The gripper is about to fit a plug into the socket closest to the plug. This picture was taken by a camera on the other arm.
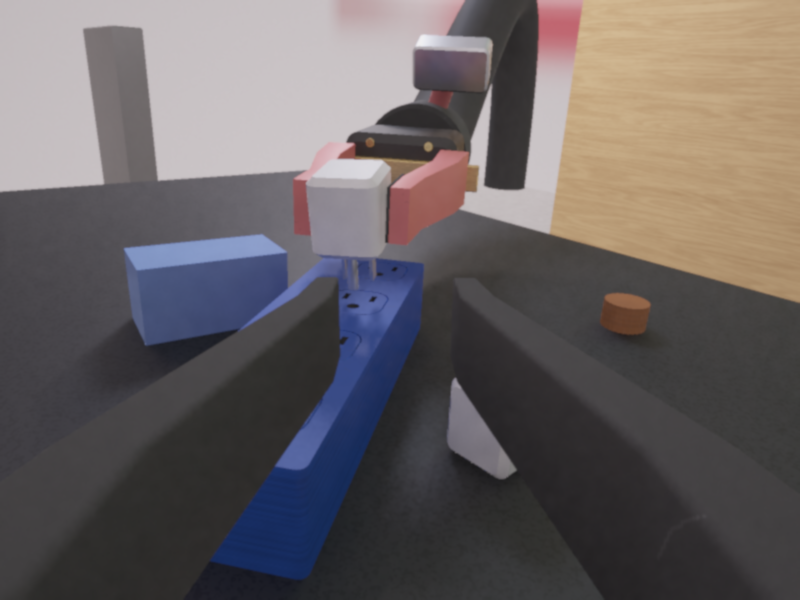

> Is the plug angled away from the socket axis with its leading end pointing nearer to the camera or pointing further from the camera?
further
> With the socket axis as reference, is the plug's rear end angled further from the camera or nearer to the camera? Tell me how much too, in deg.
6.9° nearer
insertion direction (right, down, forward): [-0.05, 0.93, 0.36]
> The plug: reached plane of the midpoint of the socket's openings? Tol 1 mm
no
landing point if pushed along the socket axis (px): (356, 301)
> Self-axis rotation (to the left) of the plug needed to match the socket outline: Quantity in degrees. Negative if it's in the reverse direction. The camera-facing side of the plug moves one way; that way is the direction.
1.1
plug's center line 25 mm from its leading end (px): (353, 231)
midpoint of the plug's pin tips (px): (356, 283)
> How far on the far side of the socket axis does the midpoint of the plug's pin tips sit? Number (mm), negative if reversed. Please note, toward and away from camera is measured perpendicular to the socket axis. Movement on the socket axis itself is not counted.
0
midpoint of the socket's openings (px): (356, 301)
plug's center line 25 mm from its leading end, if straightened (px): (358, 228)
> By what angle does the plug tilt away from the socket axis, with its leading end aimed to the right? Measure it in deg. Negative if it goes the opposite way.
4.6
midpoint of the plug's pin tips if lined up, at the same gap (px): (357, 282)
